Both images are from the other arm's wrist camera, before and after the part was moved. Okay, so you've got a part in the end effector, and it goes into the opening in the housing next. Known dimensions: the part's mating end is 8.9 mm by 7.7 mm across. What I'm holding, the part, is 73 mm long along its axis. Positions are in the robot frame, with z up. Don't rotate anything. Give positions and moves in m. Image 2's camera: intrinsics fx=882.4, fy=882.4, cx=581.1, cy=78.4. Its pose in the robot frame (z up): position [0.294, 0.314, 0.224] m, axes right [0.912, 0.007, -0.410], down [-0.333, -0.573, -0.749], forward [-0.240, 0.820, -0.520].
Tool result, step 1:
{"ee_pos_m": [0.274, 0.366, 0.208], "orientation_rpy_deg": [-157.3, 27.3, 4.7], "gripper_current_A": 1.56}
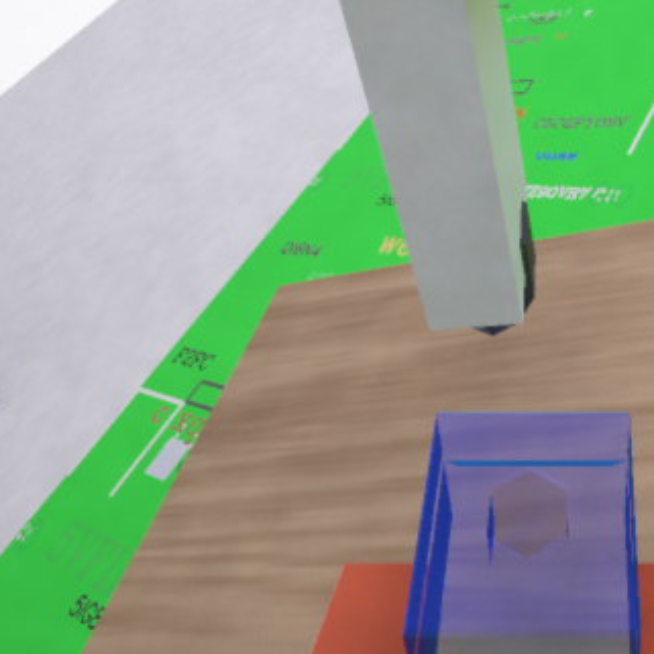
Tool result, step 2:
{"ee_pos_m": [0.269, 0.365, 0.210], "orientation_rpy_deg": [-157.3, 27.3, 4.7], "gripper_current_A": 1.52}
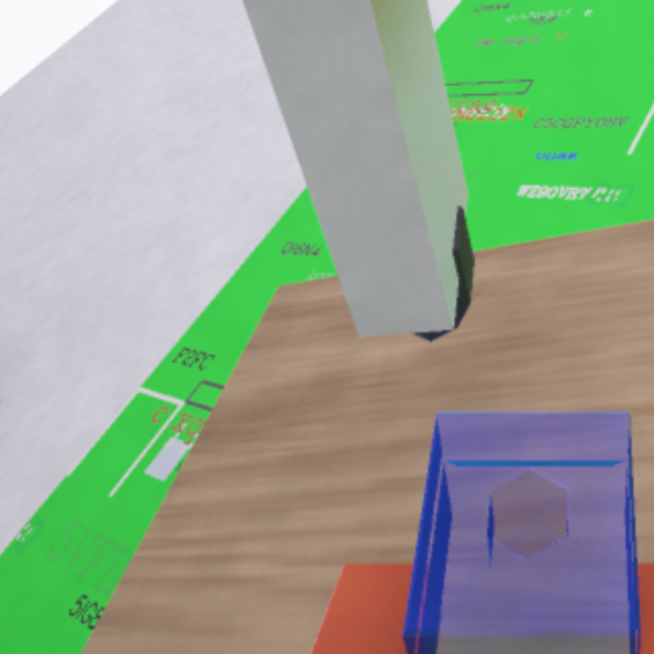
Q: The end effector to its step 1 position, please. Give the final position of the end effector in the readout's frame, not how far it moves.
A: [0.274, 0.366, 0.208]
